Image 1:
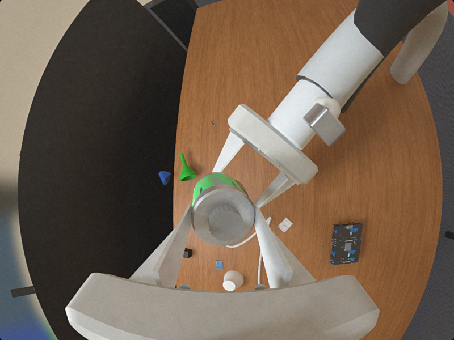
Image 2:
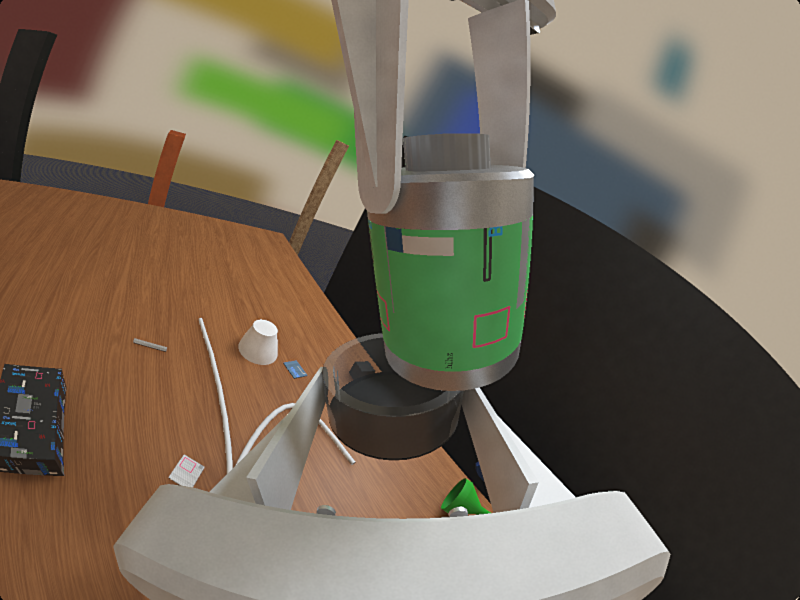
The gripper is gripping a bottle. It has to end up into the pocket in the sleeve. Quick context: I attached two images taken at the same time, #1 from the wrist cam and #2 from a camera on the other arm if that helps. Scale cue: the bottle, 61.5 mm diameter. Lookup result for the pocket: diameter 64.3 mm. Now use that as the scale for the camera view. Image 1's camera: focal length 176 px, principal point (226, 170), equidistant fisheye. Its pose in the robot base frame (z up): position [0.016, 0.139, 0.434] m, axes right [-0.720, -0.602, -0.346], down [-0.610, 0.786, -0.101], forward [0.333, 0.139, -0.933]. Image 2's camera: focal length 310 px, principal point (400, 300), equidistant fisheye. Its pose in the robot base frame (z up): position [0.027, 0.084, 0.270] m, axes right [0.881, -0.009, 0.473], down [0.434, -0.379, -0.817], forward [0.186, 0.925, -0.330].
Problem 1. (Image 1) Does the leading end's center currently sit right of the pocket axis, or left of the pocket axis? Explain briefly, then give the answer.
Leading end at (216, 194), pocket at (225, 206)
Gap along the axis ≈ 20.8 mm
Pushed straight in, it lands at (217, 189)
Its miss has a component of 9.3 px left
Scale that way ≈ 0.68 px/mm
Offset = 9.3 / 0.68 = 13.7 mm
Answer: left

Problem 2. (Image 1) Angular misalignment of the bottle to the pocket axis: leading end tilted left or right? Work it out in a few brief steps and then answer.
Leading end at (216, 194)
50 mm back along its center line: (220, 208)
If it were straight, that would be at (214, 208)
The difference has a component of 6.4 px right
At about 0.93 px/mm, that's 6.4 / 0.93 = 6.9 mm
Its rear end leans asin(6.9 / 50) = 8° that way, so its leading end points left
Answer: left

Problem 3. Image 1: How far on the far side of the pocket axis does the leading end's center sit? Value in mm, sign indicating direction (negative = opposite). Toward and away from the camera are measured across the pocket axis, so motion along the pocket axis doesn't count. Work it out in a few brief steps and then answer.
Image 1: leading end at (216, 194), pocket at (225, 206)
Image 2: leading end at (452, 347), pocket at (394, 366)
Let g be the gap along the axis, d the offset away from image 1's camera, and s the offset to the right in image 1
s ≈ -13.7 mm
In image 1 it looks -17.5 mm out along the axis: 0.39 g + 0.92 d + 0.06 s = -17.5
In image 2 it looks 8.9 mm out along the axis: 0.82 g + 0.47 d - 0.32 s = 8.9
Solving: g = 21.0 mm, d = -27.0 mm
Answer: -27.0
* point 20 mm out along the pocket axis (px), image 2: (394, 333)
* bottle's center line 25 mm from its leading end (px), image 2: (452, 299)
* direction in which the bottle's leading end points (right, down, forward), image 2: [0.09, 0.89, 0.46]
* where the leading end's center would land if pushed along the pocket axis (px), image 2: (447, 383)

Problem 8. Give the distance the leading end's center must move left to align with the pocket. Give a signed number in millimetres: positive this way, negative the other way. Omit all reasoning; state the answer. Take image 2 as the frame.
27.9
